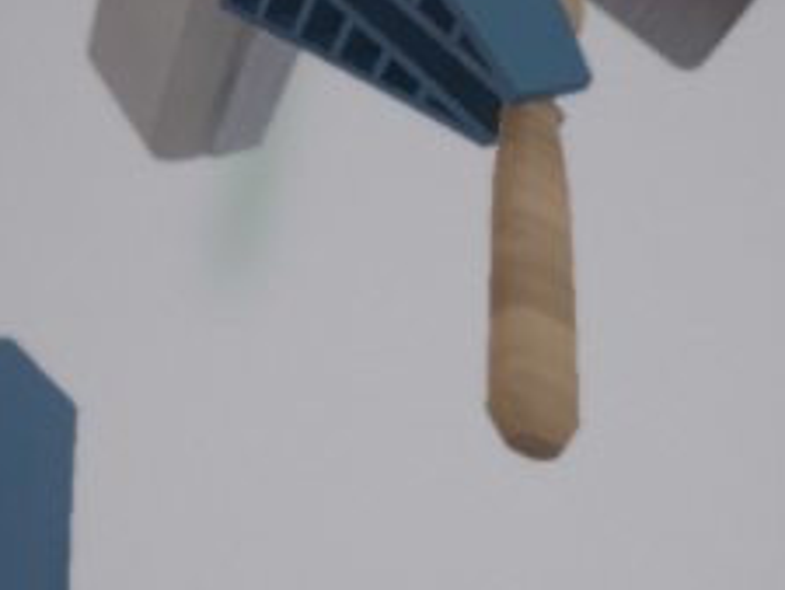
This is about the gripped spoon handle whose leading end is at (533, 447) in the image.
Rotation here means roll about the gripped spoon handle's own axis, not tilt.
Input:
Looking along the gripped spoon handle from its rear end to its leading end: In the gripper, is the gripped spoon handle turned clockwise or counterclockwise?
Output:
counterclockwise
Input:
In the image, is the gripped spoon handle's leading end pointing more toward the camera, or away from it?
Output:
toward
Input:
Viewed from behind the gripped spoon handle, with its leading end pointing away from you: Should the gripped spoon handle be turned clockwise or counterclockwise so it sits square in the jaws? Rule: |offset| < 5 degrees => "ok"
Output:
clockwise
